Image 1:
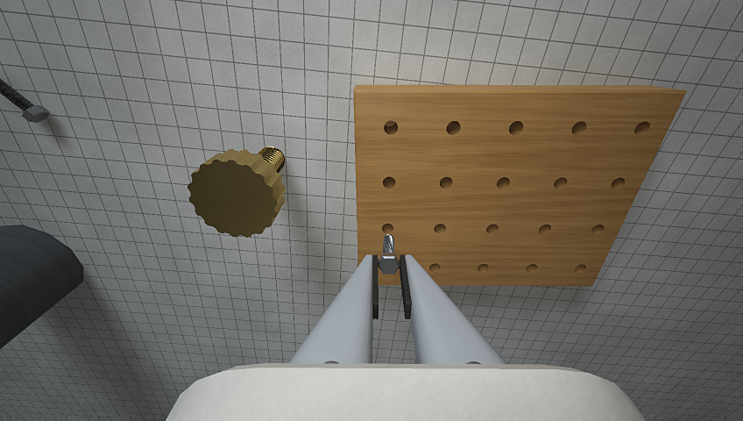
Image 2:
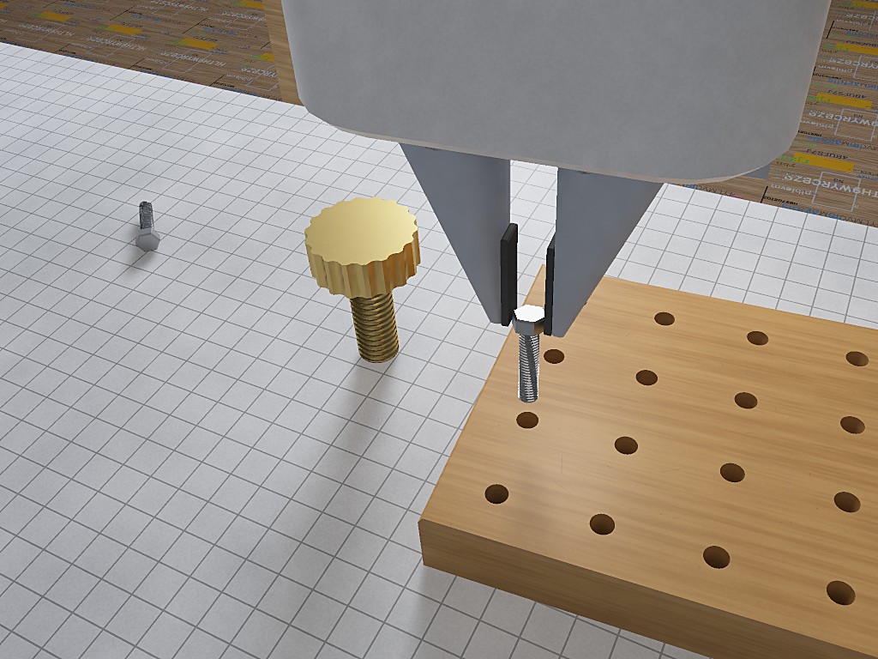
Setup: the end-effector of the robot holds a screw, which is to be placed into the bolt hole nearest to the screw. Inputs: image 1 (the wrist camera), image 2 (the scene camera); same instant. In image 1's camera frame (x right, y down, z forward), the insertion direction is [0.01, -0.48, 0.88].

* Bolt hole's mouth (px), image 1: (387, 228)
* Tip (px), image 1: (388, 239)
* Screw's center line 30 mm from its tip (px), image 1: (388, 266)
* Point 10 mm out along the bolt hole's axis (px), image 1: (388, 238)
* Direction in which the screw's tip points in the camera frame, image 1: [0.05, -0.33, 0.94]
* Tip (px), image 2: (528, 397)
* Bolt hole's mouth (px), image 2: (527, 420)
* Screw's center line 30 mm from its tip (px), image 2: (530, 313)
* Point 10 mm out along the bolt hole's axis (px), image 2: (527, 398)
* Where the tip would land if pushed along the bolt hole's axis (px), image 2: (527, 420)
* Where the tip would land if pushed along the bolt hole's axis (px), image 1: (387, 228)
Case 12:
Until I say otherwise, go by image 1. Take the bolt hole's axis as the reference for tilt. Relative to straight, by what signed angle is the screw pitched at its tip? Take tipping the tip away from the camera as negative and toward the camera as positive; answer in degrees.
-10°
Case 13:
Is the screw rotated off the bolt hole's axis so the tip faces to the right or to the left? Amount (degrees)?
Right, 2 degrees
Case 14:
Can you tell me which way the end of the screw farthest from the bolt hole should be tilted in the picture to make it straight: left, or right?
Right
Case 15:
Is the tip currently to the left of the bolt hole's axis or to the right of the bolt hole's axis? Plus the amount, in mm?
Right, 0.1 mm
